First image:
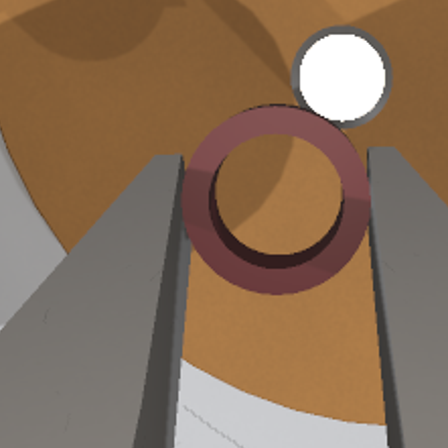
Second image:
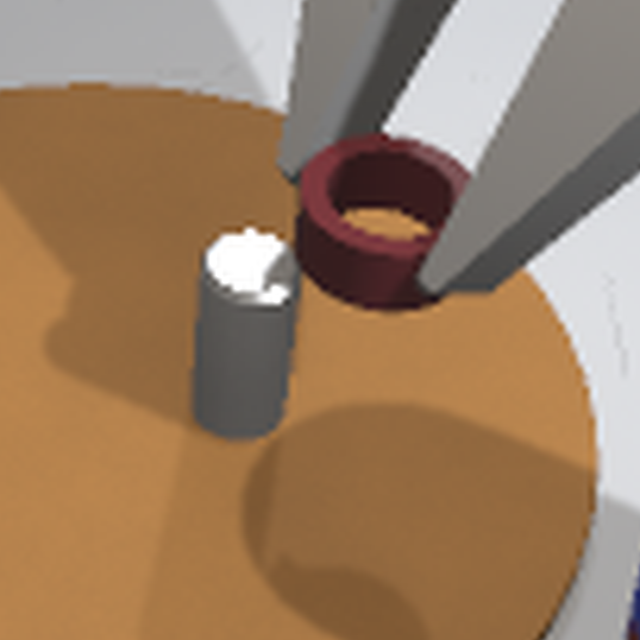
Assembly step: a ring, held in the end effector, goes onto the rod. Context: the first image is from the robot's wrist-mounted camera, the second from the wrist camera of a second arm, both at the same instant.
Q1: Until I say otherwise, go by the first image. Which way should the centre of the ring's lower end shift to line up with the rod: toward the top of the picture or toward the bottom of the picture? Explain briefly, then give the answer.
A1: Leading end at (278, 192), rod at (342, 77)
Gap along the axis ≈ 0.4 mm
Pushed straight on, it lands at (279, 192)
Its miss has a component of 114.4 px toward the bottom of the picture
Scale that way ≈ 8.22 px/mm
Offset = 114.4 / 8.22 = 13.9 mm
Answer: up

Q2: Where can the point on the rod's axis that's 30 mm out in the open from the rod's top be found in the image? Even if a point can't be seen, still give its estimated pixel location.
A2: (351, 80)

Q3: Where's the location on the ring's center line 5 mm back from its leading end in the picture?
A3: (277, 197)

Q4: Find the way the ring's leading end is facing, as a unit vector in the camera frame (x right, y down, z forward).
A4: [-0.03, -0.17, 0.98]

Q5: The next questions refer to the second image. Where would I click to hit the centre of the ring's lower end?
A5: (381, 251)

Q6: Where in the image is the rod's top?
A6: (252, 261)

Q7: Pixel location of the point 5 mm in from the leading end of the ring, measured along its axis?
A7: (386, 220)

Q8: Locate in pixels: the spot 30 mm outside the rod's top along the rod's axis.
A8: (272, 55)

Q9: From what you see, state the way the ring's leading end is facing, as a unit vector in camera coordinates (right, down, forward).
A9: [-0.08, 0.67, 0.74]

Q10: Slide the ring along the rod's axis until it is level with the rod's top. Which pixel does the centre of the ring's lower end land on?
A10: (380, 254)
